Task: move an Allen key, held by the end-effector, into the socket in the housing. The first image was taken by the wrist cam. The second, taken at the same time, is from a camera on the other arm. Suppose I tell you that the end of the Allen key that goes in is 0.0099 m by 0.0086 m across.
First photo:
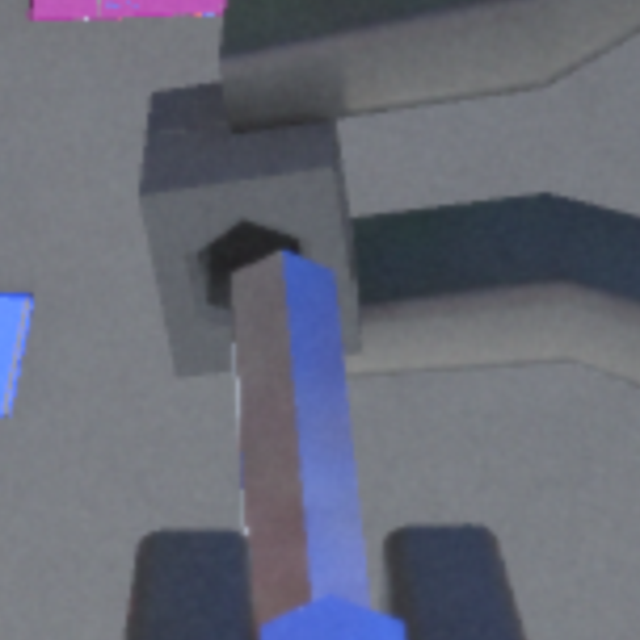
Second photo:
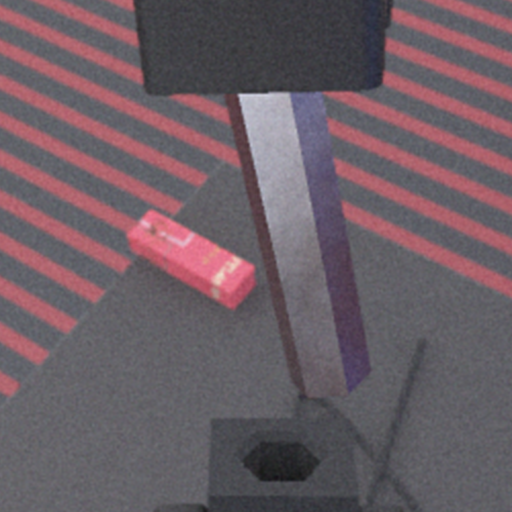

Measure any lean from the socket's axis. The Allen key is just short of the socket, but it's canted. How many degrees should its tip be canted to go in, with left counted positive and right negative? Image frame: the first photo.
-3°
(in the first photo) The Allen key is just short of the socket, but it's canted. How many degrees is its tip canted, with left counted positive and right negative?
+3°
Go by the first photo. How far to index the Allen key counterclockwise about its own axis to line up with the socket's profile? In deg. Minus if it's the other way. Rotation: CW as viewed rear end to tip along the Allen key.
9
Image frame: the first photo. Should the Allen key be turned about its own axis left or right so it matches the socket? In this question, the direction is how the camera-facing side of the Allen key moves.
left
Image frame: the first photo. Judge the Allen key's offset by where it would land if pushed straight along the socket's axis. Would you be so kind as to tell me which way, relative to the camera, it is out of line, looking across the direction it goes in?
Toward the camera
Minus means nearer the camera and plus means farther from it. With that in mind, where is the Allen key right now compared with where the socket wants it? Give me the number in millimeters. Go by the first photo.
-6 mm
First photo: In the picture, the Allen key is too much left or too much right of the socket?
Too much right
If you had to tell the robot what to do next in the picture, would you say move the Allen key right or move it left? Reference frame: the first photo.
I'd say move it left.
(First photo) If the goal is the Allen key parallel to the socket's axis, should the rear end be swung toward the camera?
yes
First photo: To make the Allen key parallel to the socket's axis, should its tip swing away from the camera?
yes
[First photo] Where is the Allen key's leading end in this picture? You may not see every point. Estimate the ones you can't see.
(281,290)
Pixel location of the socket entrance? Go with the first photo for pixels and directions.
(252,276)
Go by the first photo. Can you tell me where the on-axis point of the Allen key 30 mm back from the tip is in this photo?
(303,554)
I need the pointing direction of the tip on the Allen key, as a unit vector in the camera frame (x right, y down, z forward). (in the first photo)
[-0.01, -0.72, 0.69]
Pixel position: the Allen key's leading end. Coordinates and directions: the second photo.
(331,380)
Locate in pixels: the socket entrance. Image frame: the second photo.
(281,455)
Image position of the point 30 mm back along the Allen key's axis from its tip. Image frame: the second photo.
(283,147)
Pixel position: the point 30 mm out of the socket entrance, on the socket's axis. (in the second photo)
(290,247)
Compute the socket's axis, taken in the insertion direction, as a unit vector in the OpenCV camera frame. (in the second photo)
[0.02, 0.78, 0.63]
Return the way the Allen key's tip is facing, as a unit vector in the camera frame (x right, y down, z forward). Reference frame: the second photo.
[0.25, 0.75, 0.61]
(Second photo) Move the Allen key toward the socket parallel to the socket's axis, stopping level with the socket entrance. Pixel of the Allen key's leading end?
(325,471)
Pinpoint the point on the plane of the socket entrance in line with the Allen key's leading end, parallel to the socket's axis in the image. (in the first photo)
(281,216)
